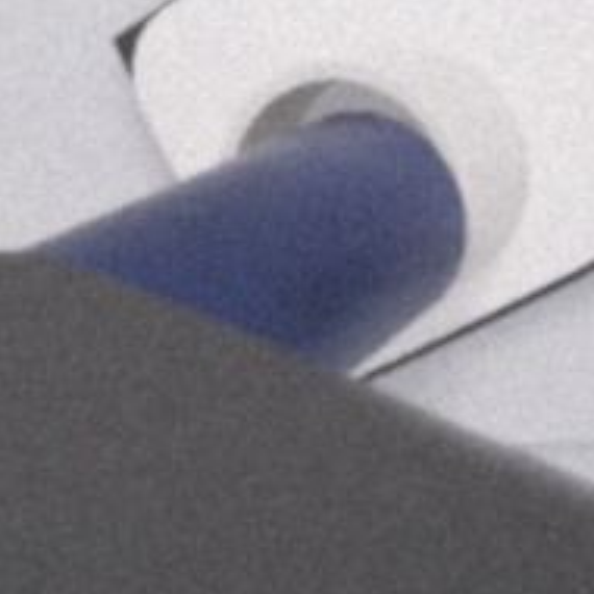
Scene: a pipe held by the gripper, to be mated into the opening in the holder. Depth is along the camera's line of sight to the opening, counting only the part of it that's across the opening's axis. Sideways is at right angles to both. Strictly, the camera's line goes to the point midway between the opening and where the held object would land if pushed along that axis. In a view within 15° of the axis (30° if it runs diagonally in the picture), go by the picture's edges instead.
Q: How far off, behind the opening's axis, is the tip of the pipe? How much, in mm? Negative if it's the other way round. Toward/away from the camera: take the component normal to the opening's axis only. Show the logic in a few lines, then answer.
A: Tip at [363, 220], opening at [337, 201]
Gap along the axis ≈ 2.8 mm
Pushed straight in, it lands at [372, 216]
Its miss has a component of 26.0 px toward the viewer
Scale that way ≈ 7.42 px/mm
Offset = 26.0 / 7.42 = 3.5 mm
Answer: -3.5
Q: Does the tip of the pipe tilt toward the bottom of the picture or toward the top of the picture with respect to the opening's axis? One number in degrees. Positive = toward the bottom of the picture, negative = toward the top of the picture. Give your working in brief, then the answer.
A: Tip at [363, 220]
30 mm back along its center line: [250, 289]
If it were straight, that would be at [252, 272]
The difference has a component of 15.5 px toward the bottom of the picture
At about 9.66 px/mm, that's 15.5 / 9.66 = 1.6 mm
Its rear end leans asin(1.6 / 30) = 3° that way, so its tip points toward the top of the picture
Answer: -3
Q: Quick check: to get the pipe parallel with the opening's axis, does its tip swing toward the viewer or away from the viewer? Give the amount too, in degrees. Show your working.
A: Tip at [363, 220]
30 mm back along its center line: [250, 289]
If it were straight, that would be at [252, 272]
The difference has a component of 9.1 px away from the viewer
At about 8.45 px/mm, that's 9.1 / 8.45 = 1.1 mm
Its rear end leans asin(1.1 / 30) = 2° that way, so its tip points toward the viewer
Answer: away, 2°
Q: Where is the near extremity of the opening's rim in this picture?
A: [440, 153]
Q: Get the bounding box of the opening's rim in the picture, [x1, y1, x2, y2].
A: [229, 79, 450, 320]
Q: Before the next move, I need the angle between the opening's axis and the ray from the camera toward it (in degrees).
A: 25°
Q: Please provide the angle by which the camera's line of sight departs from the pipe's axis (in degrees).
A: 27°
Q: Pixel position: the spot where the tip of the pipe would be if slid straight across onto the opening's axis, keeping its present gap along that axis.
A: [328, 204]
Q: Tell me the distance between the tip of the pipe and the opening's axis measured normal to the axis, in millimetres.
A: 4.9 mm
